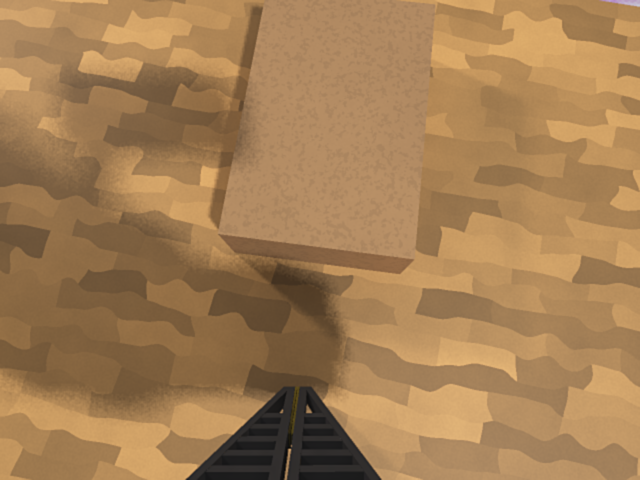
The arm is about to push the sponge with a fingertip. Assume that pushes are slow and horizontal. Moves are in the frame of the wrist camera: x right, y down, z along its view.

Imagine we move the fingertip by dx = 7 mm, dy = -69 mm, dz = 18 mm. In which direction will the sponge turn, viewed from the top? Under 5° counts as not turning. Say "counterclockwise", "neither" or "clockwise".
neither
